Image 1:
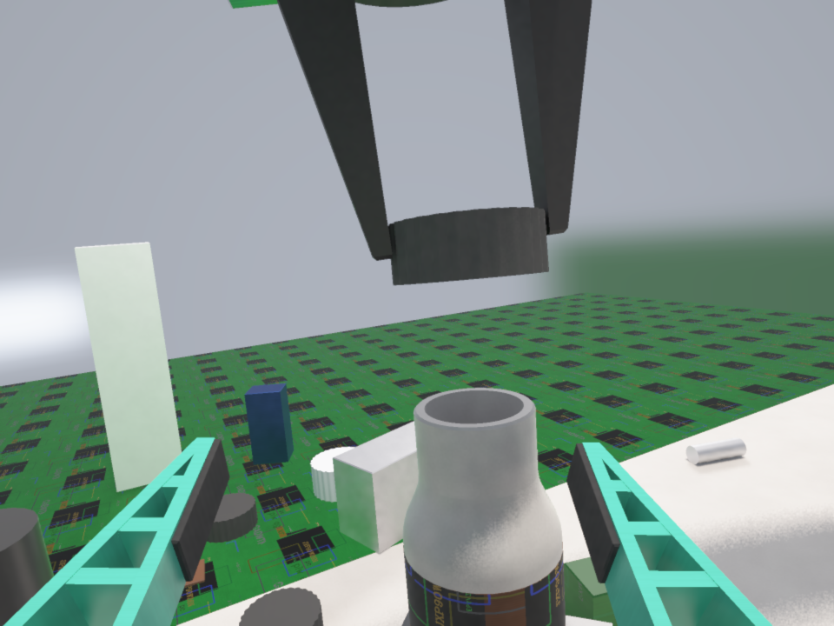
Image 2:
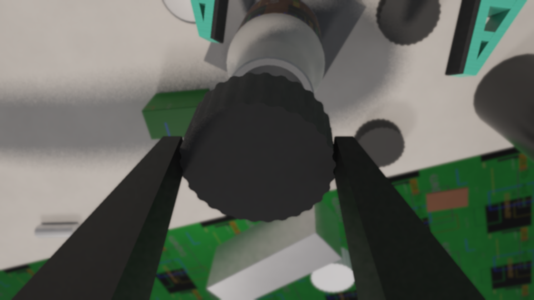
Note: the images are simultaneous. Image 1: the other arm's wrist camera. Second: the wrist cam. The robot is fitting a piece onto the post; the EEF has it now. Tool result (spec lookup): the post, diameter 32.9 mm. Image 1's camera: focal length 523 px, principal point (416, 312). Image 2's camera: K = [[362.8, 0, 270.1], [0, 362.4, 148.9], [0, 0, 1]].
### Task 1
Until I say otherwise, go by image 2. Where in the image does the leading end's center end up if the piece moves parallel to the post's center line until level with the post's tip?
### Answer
(270, 86)

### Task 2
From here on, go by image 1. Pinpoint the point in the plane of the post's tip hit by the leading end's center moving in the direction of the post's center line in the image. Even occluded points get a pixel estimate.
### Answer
(477, 412)

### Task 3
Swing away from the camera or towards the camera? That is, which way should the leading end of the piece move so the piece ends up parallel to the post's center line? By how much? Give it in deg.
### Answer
5° away

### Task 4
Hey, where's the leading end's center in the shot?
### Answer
(469, 278)

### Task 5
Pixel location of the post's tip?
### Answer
(473, 405)

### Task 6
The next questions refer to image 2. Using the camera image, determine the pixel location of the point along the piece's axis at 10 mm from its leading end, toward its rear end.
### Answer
(258, 158)

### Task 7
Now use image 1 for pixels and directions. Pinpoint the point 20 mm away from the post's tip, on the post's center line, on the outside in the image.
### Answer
(469, 333)

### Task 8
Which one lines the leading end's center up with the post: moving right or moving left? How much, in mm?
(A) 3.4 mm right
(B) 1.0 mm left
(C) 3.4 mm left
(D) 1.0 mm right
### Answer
B

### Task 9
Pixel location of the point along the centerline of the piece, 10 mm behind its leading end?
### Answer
(466, 238)

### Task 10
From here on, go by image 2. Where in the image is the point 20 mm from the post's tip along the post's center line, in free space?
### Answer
(265, 126)

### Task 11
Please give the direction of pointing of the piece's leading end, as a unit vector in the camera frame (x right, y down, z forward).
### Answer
[0.06, -0.61, 0.79]

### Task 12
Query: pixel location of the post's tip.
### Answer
(269, 100)

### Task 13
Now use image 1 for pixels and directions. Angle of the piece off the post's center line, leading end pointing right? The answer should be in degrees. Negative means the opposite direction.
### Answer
1

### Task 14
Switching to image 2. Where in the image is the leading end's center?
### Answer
(261, 135)

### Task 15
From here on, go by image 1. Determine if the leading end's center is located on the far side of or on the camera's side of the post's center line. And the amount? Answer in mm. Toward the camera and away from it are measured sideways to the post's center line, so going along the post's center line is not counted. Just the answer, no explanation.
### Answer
5.4 mm to the camera's side
